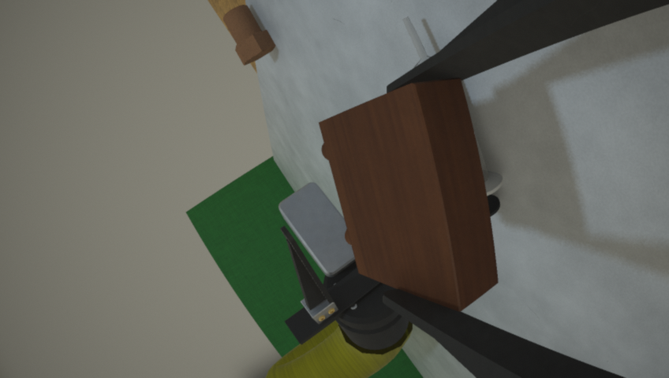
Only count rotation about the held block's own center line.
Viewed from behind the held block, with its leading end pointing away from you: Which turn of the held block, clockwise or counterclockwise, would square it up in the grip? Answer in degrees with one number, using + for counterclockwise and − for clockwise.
-18
